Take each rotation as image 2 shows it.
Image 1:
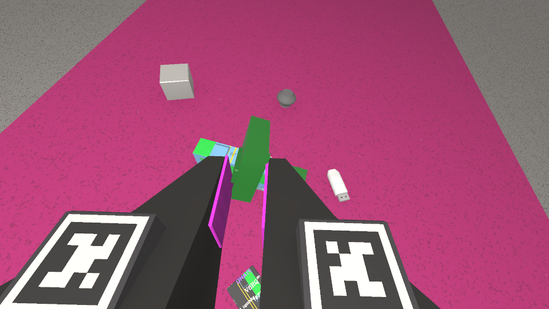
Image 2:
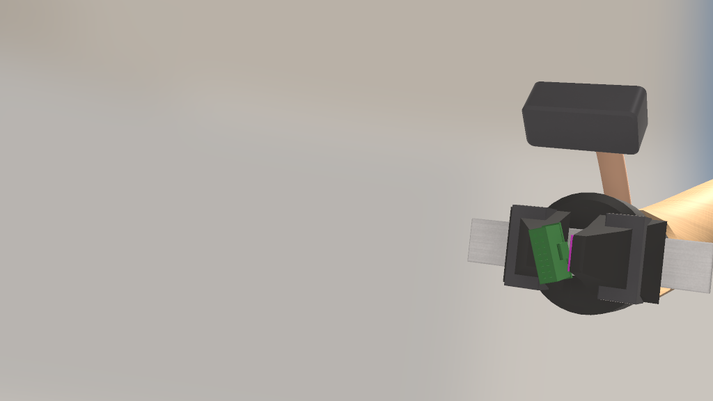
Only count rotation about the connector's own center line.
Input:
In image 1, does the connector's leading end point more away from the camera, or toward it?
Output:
Away
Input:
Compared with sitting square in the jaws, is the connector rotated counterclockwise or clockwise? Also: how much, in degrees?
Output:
16.9° counterclockwise
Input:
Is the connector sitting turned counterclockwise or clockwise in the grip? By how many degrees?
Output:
16.9° counterclockwise
